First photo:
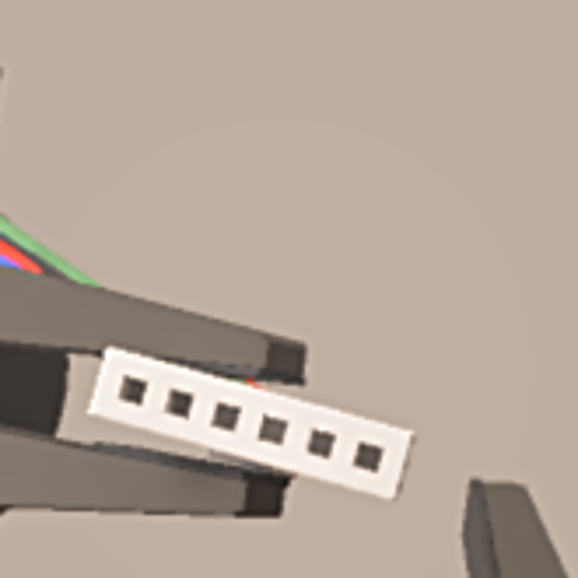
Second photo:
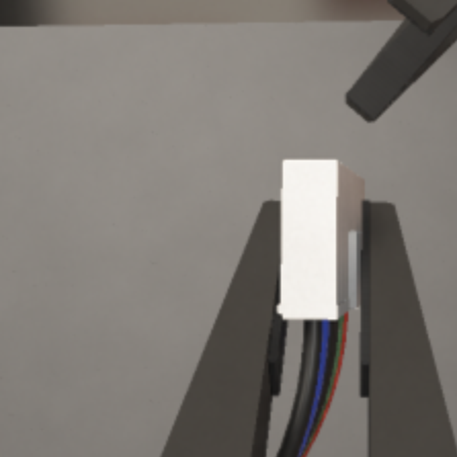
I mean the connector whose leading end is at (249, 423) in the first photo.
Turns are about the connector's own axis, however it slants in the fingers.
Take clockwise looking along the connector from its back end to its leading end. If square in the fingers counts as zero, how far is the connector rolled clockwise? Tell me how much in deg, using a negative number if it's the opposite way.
-7

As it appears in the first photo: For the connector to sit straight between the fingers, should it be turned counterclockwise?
Yes

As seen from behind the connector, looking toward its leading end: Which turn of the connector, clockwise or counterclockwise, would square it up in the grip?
Clockwise

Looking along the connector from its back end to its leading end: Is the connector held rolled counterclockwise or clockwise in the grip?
Counterclockwise
